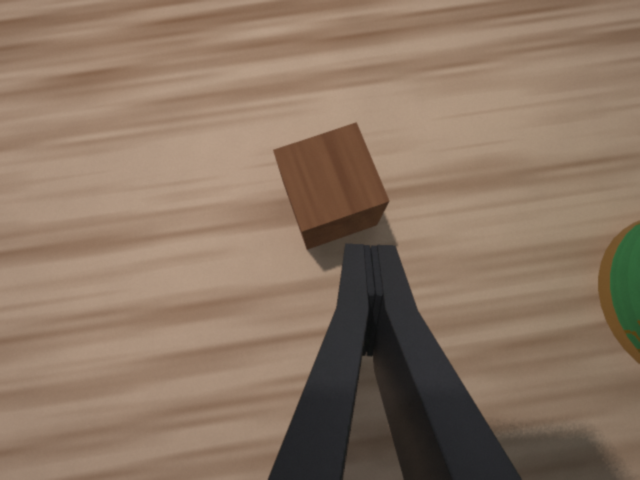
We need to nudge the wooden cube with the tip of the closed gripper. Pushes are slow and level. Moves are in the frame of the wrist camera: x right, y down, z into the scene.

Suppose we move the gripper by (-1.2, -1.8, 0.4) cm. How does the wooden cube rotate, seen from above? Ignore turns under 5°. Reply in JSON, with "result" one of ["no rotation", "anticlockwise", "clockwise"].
{"result": "clockwise"}
